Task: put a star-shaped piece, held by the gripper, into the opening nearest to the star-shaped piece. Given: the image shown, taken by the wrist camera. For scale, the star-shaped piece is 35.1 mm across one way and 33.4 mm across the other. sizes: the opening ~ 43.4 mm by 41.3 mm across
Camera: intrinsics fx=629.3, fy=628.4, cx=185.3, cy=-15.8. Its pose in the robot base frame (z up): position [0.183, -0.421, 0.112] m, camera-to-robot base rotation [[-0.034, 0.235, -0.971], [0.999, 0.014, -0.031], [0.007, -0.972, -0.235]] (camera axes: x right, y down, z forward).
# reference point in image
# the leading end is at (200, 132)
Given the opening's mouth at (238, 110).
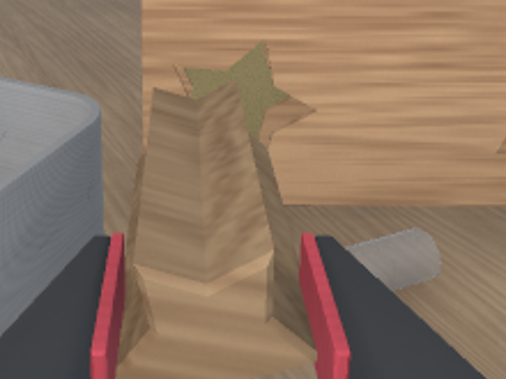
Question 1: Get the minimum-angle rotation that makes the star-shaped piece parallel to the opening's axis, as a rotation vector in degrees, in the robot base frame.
[0, 0, 0]

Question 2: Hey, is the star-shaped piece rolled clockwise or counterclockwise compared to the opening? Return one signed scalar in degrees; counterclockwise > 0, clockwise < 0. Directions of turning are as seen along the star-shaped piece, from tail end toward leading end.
-12

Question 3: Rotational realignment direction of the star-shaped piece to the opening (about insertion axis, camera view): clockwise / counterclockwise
counterclockwise

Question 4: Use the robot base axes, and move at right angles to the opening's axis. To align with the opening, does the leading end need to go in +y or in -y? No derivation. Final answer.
+y

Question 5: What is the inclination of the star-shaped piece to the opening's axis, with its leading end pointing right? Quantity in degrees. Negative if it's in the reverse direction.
0

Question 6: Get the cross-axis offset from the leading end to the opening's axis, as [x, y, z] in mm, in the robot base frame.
[-0.4, 11.0, 1.5]

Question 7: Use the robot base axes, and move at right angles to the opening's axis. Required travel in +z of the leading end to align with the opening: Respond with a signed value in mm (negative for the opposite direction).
1

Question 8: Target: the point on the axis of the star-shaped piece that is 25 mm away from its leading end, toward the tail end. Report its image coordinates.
(203, 182)

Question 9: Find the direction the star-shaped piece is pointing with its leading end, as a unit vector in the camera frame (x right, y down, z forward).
[-0.01, -0.23, 0.97]

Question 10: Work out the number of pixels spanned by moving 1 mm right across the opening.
3.5

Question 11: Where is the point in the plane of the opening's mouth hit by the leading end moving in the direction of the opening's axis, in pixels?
(199, 114)

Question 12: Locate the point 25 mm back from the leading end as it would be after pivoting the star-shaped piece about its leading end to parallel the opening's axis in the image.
(202, 183)

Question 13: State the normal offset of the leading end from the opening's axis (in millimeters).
11
